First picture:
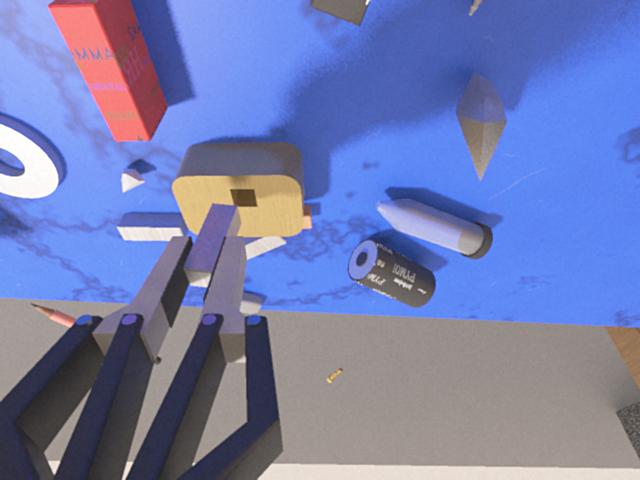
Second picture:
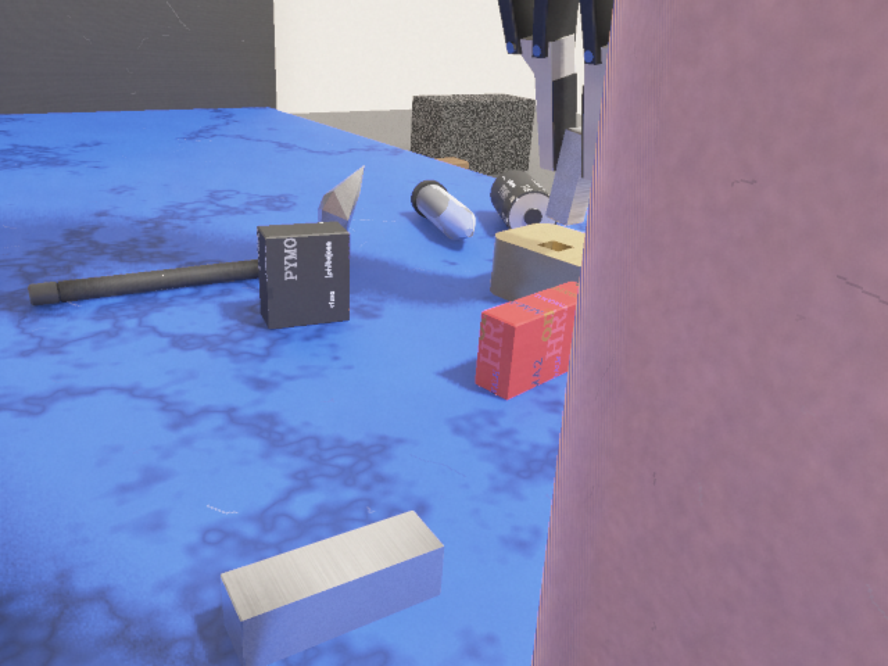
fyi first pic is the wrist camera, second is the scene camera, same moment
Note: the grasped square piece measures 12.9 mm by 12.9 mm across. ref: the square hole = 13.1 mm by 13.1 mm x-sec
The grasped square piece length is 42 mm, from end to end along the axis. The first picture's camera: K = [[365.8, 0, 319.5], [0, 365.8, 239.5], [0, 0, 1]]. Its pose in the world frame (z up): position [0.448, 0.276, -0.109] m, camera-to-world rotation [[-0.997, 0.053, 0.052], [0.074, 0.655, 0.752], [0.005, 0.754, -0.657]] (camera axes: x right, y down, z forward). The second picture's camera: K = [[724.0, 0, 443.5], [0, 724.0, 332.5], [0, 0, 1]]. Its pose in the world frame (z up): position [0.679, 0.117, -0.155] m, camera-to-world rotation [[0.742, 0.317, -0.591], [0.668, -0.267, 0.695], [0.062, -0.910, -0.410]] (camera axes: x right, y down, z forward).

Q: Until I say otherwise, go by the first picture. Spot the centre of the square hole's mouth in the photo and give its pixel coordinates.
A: [244, 198]
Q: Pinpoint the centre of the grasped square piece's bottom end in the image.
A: [227, 212]
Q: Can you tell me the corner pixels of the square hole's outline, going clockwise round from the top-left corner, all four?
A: [229, 189], [254, 188], [257, 206], [234, 207]
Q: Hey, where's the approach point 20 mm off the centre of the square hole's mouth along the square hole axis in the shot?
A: [238, 224]
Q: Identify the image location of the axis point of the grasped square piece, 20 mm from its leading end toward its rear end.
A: [215, 242]
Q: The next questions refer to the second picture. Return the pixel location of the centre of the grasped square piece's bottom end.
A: [564, 219]
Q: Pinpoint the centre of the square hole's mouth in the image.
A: [555, 245]
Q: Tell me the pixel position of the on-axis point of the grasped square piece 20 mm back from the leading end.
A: [574, 178]
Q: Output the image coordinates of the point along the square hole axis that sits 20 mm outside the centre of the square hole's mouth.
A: [560, 205]
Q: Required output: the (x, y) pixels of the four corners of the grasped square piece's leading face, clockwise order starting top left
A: [547, 217], [562, 213], [581, 222], [565, 225]
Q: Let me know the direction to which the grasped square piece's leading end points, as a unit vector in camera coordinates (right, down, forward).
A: [-0.15, 0.86, 0.48]
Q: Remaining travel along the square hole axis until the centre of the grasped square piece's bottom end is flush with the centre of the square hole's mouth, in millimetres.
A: 15 mm
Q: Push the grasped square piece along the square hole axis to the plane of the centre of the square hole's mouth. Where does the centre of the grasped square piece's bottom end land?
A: [560, 250]
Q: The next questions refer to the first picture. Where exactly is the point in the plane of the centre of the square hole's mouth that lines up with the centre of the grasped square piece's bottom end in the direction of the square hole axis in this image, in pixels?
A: [232, 192]
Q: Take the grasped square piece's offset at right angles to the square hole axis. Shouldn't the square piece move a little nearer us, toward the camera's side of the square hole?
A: No
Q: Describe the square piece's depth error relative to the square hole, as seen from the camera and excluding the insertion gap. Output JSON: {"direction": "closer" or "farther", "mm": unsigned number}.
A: {"direction": "closer", "mm": 2}
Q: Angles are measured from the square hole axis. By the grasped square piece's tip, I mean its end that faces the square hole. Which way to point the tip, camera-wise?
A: Away from the camera.
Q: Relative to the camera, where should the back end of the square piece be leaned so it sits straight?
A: Toward the camera
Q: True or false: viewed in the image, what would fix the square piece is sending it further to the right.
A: True
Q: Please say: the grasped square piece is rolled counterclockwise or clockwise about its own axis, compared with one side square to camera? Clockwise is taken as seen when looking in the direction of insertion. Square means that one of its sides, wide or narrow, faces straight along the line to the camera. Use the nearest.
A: counterclockwise
